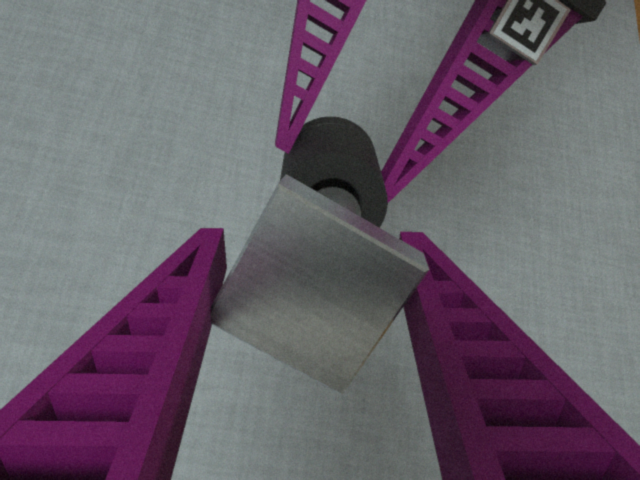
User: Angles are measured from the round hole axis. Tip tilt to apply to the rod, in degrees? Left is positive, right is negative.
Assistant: +4°
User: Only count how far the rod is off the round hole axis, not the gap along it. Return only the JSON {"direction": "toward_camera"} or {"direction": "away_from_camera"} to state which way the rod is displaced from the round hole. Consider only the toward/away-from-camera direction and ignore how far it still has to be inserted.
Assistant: {"direction": "toward_camera"}
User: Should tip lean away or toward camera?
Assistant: toward
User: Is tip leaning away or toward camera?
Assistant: away
